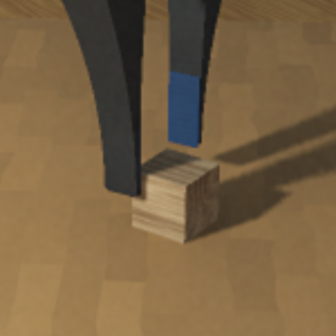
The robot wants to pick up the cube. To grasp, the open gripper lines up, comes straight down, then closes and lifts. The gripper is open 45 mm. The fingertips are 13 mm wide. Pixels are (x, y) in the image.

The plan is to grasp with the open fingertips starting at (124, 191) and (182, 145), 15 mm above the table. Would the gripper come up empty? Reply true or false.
true
